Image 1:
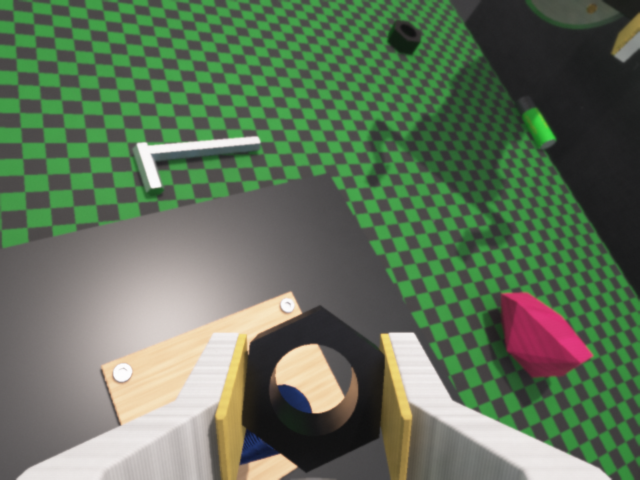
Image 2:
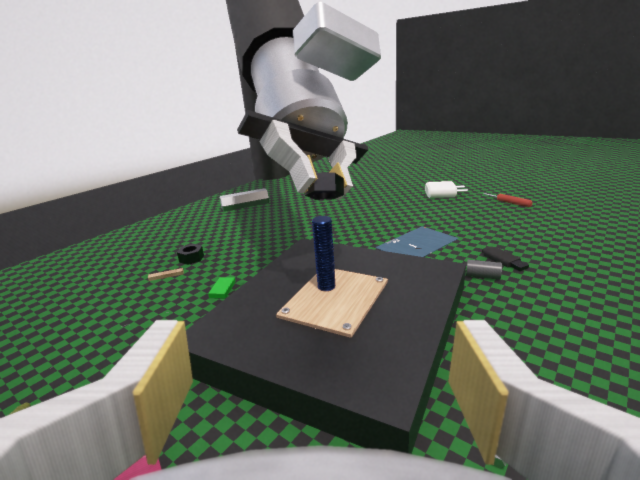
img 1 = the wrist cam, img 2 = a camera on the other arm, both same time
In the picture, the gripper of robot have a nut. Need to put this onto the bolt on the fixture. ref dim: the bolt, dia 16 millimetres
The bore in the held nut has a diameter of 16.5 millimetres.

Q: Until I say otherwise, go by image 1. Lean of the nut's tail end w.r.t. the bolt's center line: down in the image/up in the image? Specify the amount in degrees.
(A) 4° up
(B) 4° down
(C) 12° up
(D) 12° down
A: D

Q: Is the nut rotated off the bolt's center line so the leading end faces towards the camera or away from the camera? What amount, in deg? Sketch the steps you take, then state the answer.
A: Leading end at (313, 373)
10 mm back along its center line: (313, 385)
If it were straight, that would be at (332, 362)
The difference has a component of 23.1 px towards the camera
At about 4.61 px/mm, that's 23.1 / 4.61 = 5.0 mm
Its tail end leans asin(5.0 / 10) = 30° that way, so its leading end points away from the camera
Final answer: Away, 30°

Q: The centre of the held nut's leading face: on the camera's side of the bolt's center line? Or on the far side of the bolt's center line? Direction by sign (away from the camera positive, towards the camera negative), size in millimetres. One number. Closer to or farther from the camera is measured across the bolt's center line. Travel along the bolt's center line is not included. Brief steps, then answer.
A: Image 1: leading end at (313, 373), bolt at (284, 416)
Image 2: leading end at (324, 195), bolt at (321, 219)
Let g be the gap along the axis, d the offset away from image 1's camera, and s the offset downward in image 1
s ≈ -5.2 mm
In image 1 it looks 9.0 mm out along the axis: 0.34 g + 0.94 d + 0.06 s = 9.0
In image 2 it looks 17.5 mm out along the axis: 0.93 g - 0.32 d + 0.18 s = 17.5
Solving: g = 20.7 mm, d = 2.4 mm
Final answer: 2.4
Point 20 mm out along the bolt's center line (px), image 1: (314, 402)
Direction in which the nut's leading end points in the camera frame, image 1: [0.00, 0.10, 1.00]
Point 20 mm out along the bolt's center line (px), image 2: (319, 194)
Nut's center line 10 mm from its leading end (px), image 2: (324, 182)
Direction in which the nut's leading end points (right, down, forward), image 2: [0.02, 0.99, -0.16]
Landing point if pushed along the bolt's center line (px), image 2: (326, 221)
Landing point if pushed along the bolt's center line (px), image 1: (283, 392)

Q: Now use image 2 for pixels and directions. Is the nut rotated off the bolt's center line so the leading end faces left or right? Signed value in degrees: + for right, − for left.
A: -3

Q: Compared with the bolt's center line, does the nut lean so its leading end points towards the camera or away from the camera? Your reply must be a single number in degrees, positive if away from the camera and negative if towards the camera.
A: -33
